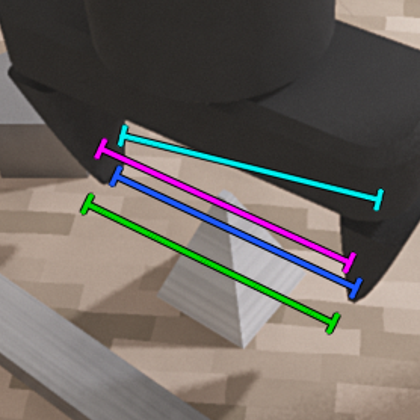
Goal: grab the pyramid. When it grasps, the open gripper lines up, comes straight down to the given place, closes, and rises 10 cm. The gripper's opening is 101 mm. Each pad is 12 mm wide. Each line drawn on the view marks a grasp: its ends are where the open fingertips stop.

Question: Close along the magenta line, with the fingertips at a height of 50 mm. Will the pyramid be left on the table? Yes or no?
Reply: No
